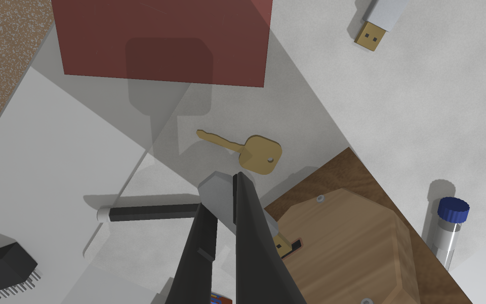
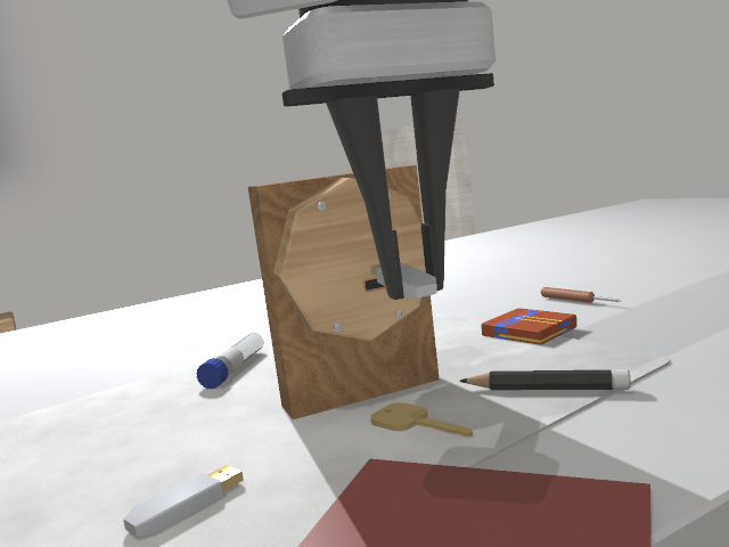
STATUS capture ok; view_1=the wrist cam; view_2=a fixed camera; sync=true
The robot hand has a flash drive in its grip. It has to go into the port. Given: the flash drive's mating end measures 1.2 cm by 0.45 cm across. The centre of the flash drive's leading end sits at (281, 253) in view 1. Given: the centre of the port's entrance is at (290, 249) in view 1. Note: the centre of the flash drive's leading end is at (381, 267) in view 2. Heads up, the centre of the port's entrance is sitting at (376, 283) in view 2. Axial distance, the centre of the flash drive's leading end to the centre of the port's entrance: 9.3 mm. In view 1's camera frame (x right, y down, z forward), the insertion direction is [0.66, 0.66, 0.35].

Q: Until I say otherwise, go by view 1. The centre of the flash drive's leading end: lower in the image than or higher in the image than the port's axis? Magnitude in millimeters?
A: Lower, 4 mm
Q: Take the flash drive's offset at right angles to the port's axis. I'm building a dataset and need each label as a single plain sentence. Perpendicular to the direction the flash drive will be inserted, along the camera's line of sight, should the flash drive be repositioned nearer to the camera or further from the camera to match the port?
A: It should be repositioned further from the camera.
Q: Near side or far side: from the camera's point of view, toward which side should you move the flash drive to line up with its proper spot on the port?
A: Far side
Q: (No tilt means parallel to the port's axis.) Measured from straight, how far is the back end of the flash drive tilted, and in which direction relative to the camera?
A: 4°, away from the camera
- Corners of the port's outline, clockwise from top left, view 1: (280, 251), (299, 239), (301, 246), (281, 259)
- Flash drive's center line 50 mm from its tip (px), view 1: (207, 180)
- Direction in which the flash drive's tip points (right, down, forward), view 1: [0.66, 0.70, 0.27]
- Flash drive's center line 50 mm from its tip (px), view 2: (426, 290)
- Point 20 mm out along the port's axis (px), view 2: (391, 289)
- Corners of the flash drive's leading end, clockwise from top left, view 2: (370, 265), (391, 261), (392, 269), (371, 274)
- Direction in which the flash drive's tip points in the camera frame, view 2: [-0.38, -0.21, 0.90]
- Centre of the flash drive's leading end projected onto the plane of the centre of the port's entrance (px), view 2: (374, 265)
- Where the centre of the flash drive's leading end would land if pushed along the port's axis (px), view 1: (293, 264)
